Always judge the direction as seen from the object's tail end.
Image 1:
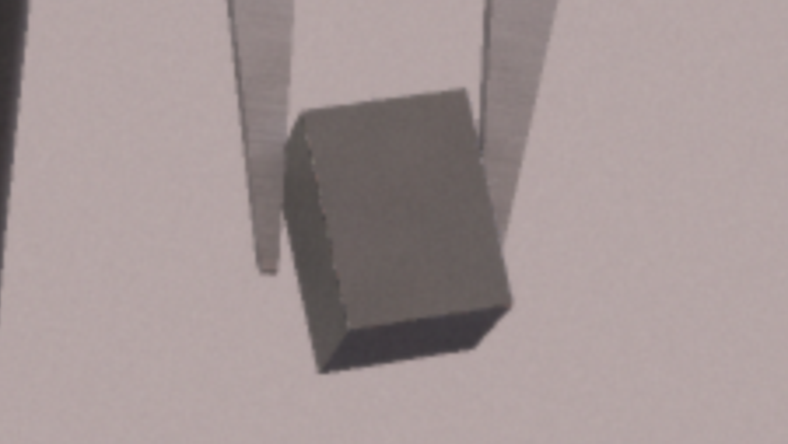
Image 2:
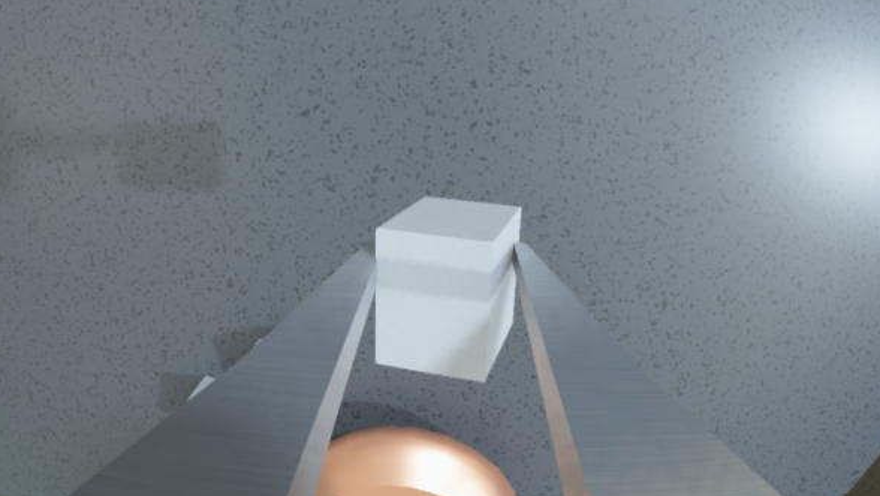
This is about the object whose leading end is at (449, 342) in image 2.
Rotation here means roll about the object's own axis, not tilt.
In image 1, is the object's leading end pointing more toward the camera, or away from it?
toward
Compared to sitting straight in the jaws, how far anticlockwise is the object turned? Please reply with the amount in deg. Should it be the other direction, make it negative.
-15.2
